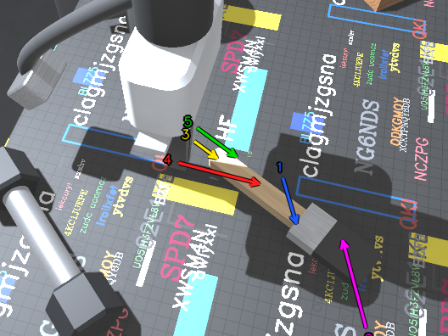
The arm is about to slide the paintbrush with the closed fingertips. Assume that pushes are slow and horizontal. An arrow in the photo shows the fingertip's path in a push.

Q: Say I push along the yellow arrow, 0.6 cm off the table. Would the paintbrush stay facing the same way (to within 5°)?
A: Yes

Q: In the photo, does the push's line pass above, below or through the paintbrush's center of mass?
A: Through it

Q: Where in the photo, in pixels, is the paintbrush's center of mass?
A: (297, 218)

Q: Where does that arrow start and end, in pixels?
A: From (194, 141) to (216, 157)
